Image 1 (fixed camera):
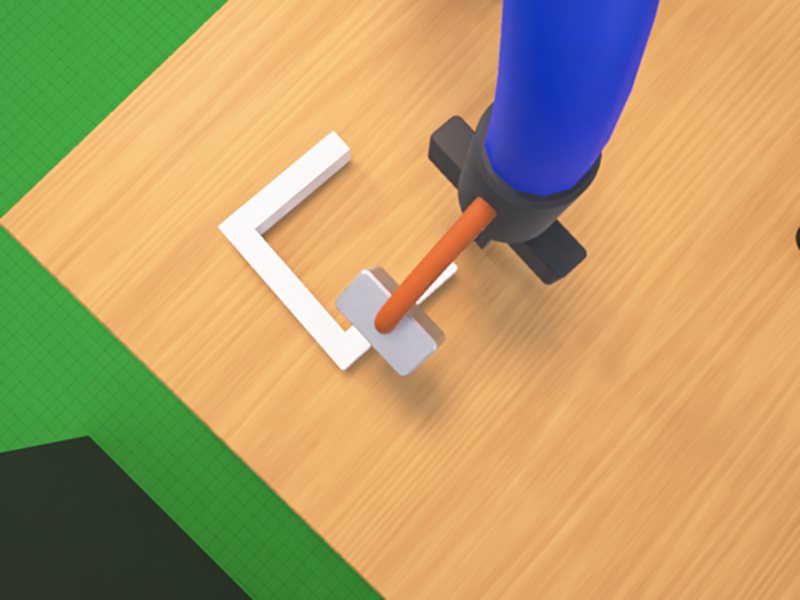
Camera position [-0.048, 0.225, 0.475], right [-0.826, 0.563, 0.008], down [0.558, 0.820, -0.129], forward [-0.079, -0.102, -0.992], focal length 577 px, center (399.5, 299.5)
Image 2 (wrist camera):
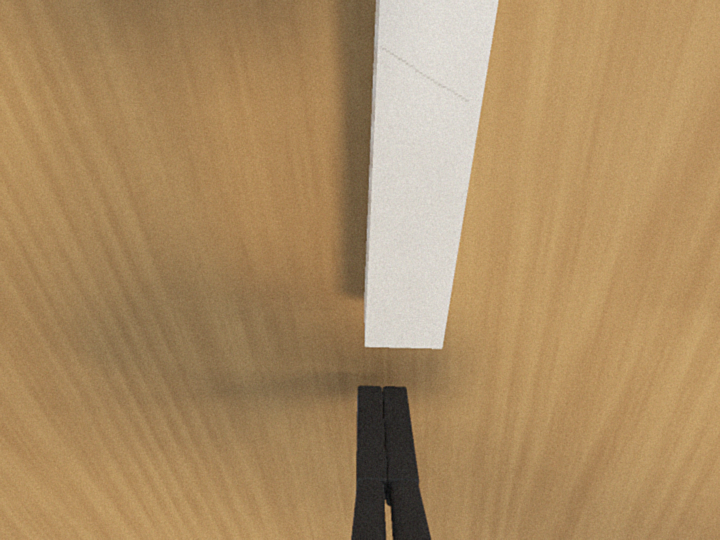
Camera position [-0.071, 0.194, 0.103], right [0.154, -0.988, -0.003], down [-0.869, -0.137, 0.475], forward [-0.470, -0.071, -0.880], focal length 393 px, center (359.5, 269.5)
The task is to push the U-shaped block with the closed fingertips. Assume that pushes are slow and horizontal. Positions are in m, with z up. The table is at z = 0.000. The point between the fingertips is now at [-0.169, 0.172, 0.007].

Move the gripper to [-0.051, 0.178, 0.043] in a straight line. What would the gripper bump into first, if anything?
The U-shaped block
